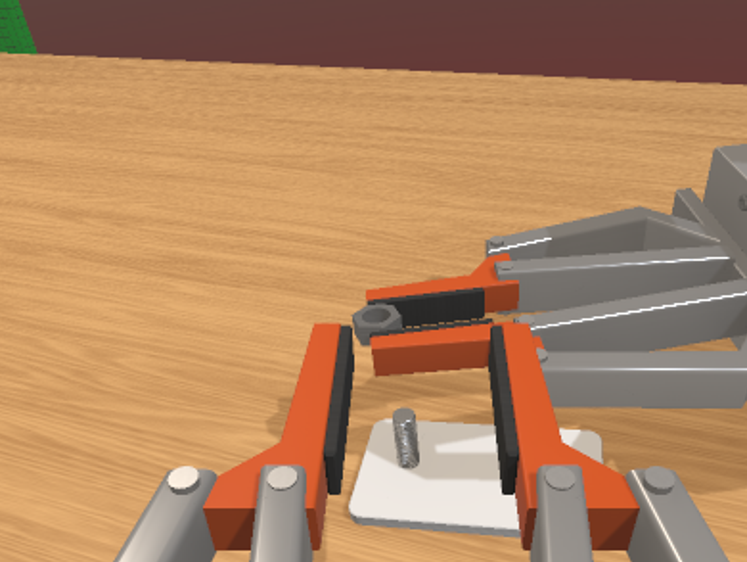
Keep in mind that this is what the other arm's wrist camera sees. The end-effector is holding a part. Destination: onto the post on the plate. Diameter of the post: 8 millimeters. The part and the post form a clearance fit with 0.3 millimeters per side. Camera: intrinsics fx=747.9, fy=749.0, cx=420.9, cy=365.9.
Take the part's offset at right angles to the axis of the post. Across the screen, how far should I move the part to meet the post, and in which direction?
4.9 mm to the right
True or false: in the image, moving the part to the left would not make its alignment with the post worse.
False
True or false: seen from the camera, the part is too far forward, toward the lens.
True
